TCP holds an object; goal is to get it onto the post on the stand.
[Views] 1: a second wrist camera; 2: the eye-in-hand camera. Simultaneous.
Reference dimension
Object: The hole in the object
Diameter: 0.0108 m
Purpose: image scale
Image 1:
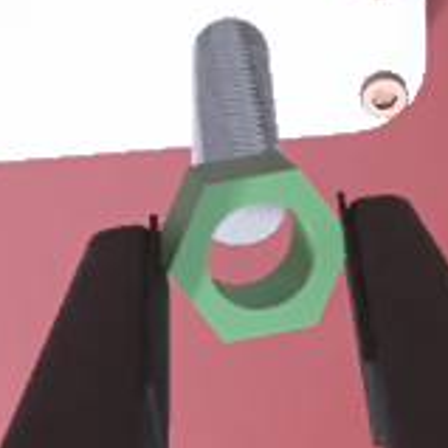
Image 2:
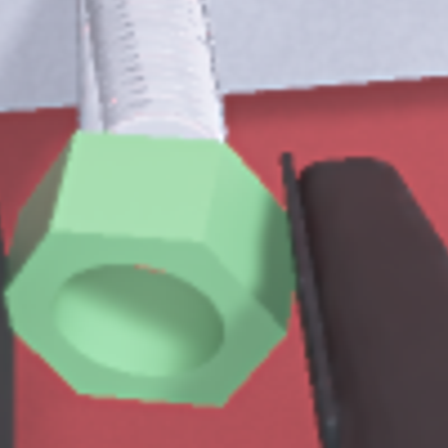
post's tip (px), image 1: x=240, y=207
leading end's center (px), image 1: x=240, y=233
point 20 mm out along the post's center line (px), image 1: x=247, y=321
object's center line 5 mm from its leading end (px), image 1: x=252, y=246
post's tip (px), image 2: x=156, y=179
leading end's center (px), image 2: x=161, y=218
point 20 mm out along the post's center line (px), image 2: x=170, y=355
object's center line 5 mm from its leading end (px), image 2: x=147, y=277
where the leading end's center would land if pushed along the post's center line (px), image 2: x=157, y=179
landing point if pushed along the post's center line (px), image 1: x=239, y=207

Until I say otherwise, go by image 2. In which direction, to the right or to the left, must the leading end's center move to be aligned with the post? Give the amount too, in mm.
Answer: 0 mm

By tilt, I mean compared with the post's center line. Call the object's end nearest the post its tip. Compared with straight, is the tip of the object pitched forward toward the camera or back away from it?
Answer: The tip is pitched forward toward the camera.

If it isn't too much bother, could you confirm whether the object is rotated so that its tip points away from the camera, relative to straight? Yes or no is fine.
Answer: No

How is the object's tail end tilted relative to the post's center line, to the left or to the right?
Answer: left

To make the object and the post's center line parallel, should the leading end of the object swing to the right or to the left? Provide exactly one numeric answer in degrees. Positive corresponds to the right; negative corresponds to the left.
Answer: -13
